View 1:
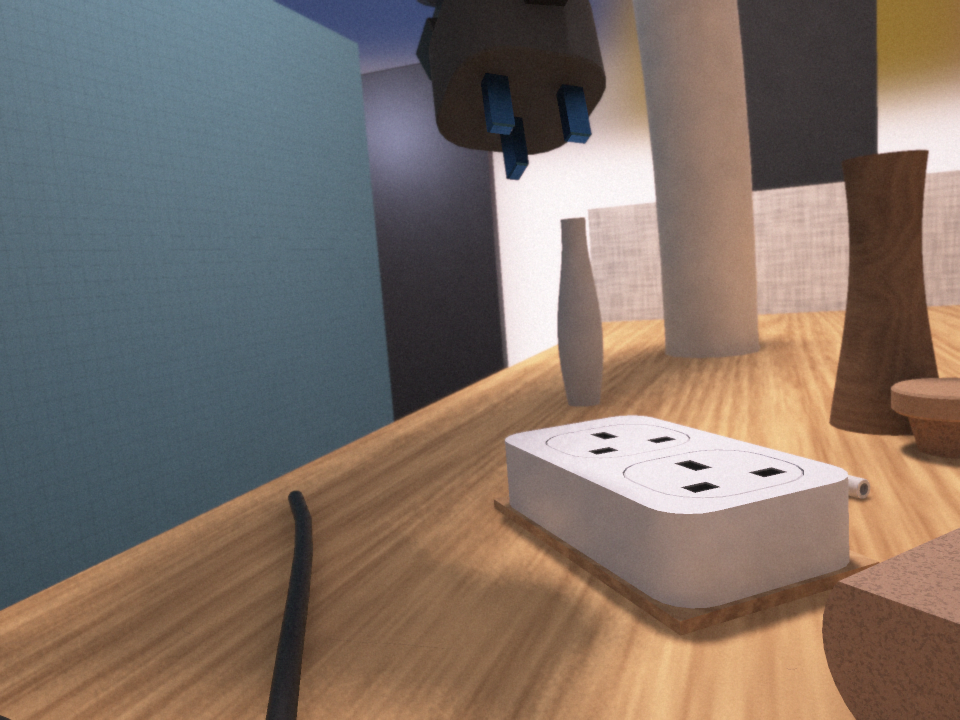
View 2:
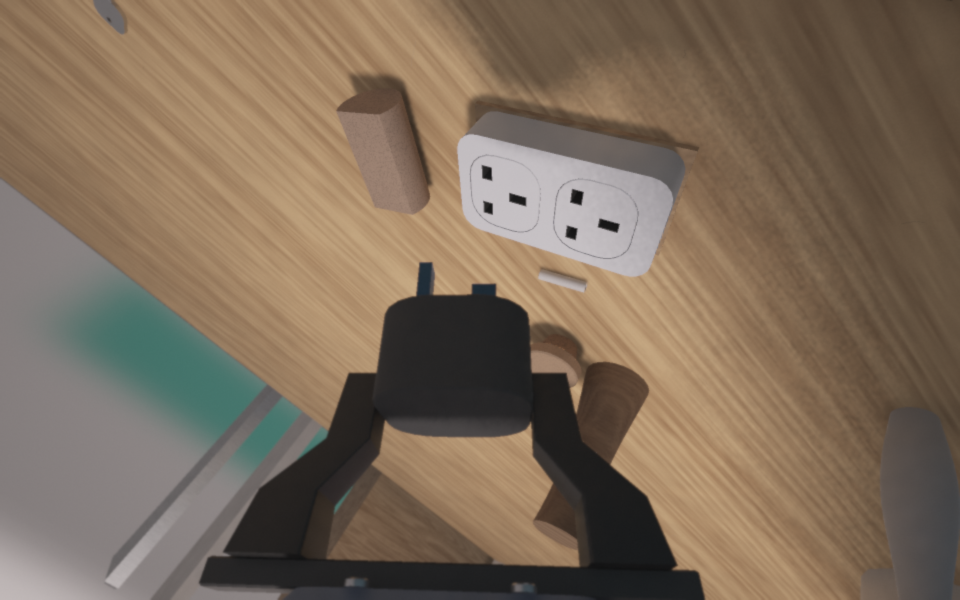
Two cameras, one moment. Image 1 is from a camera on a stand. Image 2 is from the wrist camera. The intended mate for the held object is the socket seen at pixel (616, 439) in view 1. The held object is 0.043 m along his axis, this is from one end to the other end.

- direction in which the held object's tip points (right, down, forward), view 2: [0.03, -0.86, 0.51]

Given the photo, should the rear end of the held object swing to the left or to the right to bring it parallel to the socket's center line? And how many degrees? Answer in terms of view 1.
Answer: right, 5°
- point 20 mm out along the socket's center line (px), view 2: [578, 248]

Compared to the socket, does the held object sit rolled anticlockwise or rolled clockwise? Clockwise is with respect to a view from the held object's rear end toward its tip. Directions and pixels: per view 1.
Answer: clockwise
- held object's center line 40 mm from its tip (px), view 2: [455, 405]

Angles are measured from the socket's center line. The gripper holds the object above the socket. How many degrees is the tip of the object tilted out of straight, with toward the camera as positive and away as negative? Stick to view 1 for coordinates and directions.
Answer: +27°
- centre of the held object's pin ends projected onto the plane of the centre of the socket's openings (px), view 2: [561, 145]
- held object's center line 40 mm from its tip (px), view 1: [510, 42]

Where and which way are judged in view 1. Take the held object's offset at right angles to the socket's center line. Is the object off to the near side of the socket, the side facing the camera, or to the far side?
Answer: near

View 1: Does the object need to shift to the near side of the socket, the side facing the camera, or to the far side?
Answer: far
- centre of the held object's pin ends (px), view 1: [527, 156]
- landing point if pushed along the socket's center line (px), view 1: [548, 471]
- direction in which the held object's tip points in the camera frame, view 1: [0.10, 0.93, -0.34]
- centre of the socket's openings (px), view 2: [593, 221]
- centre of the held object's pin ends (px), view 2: [461, 286]
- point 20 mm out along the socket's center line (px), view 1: [613, 380]

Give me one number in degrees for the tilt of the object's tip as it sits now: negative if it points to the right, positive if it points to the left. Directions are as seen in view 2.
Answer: +27°

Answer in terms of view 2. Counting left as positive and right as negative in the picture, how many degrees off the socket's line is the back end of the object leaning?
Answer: -27°
